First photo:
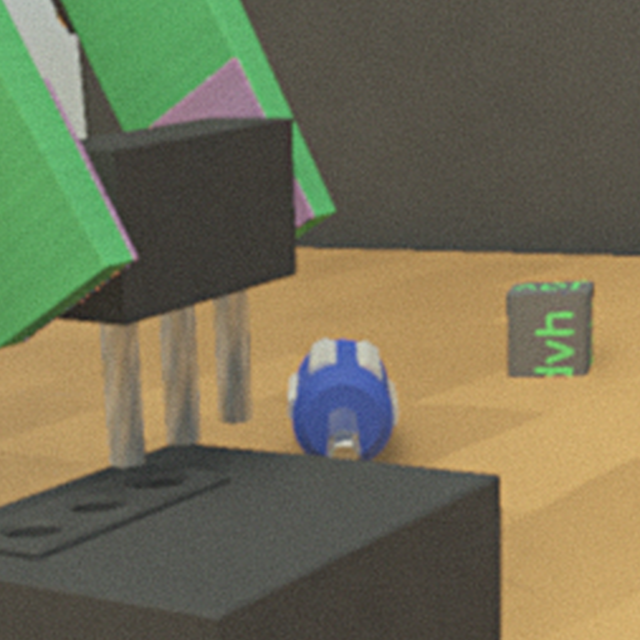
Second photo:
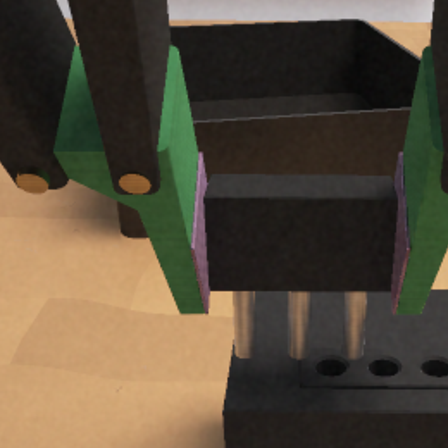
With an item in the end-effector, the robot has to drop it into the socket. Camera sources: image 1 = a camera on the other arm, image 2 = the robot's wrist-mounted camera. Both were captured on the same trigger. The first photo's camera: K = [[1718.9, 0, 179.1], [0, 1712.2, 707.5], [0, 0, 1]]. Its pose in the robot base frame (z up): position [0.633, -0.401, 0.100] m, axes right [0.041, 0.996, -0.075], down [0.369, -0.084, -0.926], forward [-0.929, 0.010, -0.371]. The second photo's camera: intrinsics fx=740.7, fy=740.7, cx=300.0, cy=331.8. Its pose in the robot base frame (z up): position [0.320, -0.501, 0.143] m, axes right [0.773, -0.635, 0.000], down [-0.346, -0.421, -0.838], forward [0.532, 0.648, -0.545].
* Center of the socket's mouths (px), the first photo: [97, 503]
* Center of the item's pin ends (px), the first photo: [183, 440]
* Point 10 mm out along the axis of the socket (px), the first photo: [89, 425]
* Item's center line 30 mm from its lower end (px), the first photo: [170, 208]
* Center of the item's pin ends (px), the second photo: [299, 353]
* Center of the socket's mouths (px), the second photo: [383, 365]
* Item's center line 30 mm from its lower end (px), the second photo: [300, 229]
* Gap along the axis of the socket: 4 mm
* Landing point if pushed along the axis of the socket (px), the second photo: [299, 366]
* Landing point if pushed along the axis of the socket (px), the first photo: [185, 467]
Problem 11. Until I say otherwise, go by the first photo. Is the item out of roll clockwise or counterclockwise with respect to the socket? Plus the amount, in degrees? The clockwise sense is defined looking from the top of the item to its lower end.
Counterclockwise, 1°
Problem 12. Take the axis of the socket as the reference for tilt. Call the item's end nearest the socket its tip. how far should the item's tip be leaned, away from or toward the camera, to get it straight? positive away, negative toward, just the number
-2°
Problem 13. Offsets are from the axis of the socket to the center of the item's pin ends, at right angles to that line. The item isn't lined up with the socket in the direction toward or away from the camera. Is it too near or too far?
Too far
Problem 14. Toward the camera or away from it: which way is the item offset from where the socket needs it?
Away
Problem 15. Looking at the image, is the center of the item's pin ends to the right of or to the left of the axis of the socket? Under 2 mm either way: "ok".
Right
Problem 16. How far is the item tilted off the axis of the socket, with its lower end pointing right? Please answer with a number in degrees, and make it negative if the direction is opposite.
-1
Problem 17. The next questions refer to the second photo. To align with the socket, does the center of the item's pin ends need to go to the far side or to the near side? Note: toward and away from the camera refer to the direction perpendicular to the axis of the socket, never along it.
Far side
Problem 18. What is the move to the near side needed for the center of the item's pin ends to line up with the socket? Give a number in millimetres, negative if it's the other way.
-2
